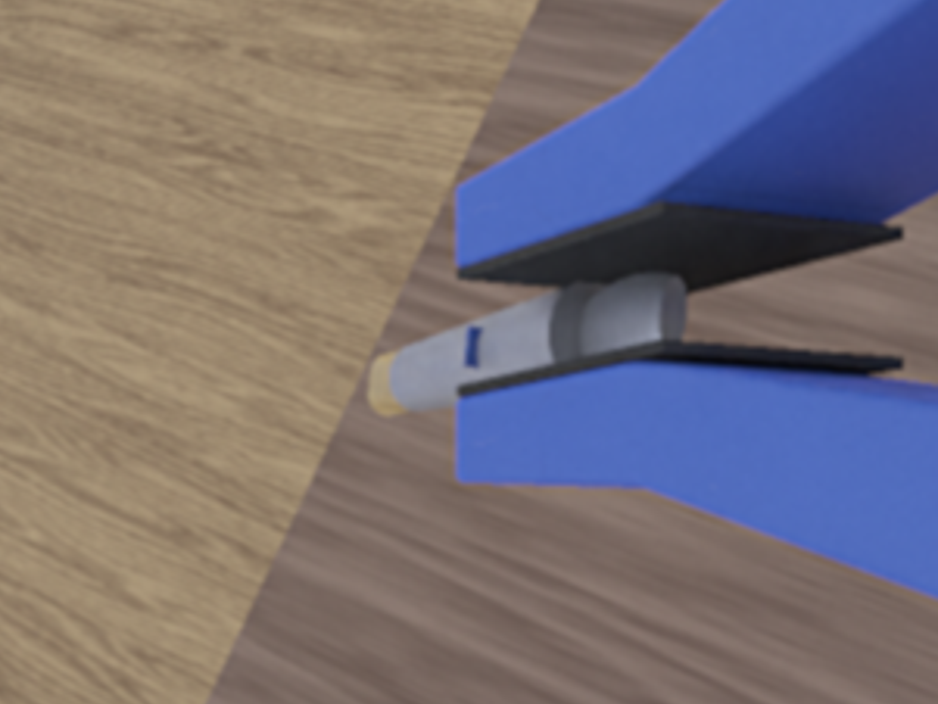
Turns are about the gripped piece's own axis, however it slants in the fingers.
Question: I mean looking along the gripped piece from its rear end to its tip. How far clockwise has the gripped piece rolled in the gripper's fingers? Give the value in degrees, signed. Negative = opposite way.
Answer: 6
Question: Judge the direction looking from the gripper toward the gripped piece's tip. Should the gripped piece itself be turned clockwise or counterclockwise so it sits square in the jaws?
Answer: Counterclockwise
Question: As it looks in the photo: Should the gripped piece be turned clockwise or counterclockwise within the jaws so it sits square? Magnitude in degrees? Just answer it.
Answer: Counterclockwise, 6°
